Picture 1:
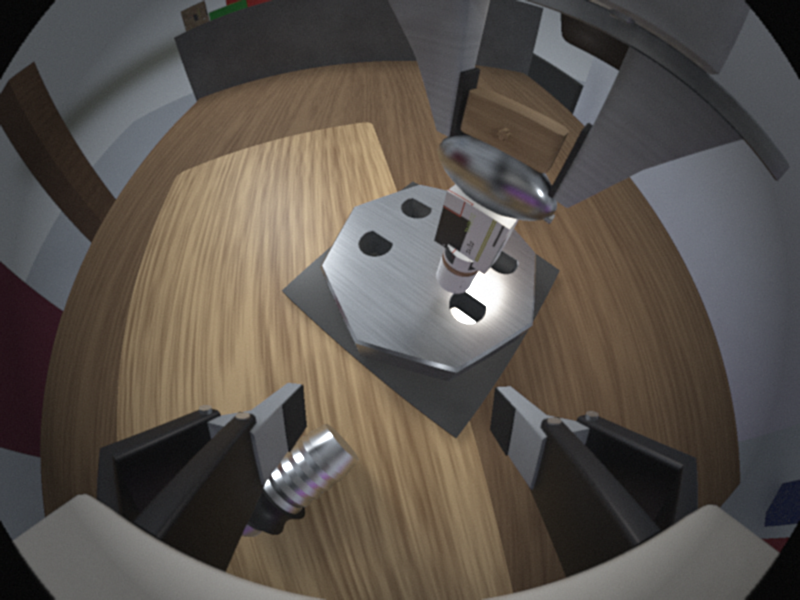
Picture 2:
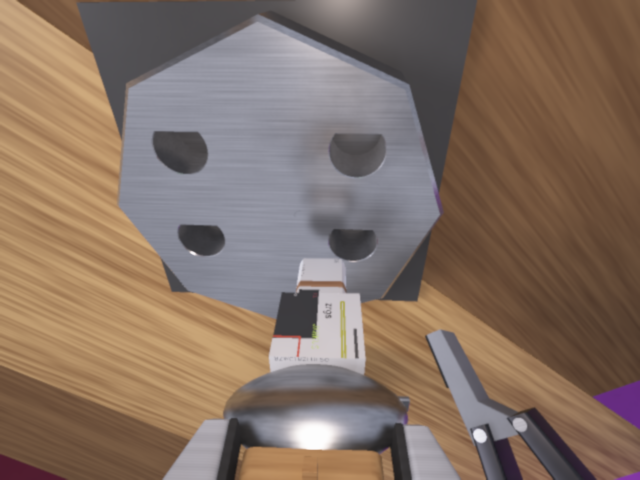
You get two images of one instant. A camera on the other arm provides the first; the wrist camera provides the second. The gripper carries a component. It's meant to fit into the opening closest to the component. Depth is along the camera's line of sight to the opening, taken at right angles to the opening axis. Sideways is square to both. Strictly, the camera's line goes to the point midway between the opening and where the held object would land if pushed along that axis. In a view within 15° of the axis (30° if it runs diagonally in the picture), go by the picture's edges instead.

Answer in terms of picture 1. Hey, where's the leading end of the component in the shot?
(453, 278)
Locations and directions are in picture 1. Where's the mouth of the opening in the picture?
(468, 305)
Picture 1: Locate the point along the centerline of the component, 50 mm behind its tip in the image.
(484, 203)
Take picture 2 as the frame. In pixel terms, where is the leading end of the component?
(322, 268)
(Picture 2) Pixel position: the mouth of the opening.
(352, 242)
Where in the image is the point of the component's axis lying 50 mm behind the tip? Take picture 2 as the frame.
(317, 370)
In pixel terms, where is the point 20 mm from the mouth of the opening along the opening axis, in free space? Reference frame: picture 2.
(353, 271)
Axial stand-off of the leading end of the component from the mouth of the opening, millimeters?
17.0 mm
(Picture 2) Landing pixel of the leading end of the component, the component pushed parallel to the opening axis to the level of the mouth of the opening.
(324, 244)
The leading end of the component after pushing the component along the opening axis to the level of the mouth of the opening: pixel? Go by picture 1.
(448, 295)
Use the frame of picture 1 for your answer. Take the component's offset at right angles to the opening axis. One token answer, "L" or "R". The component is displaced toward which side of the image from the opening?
L
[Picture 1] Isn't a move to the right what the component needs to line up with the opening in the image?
Yes
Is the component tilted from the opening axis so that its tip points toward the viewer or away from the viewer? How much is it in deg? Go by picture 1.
toward, 3.6 deg
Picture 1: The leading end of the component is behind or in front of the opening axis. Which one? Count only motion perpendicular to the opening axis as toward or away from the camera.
behind
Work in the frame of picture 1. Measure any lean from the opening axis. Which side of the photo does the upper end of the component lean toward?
The right.
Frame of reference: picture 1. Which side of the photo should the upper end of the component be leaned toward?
The left.
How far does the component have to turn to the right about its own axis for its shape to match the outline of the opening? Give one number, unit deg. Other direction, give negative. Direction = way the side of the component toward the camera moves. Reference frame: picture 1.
0.1
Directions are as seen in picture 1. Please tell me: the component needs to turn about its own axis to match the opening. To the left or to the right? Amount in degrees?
right, 0.1 deg
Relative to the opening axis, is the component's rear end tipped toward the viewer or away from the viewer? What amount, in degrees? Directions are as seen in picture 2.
toward, 4.2 deg
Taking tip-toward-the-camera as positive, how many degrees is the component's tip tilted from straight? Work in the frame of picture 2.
-4.2 degrees
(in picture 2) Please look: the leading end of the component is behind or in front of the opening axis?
behind
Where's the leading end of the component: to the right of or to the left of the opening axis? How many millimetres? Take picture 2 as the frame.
left, 12.2 mm
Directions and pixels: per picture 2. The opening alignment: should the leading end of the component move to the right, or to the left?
right
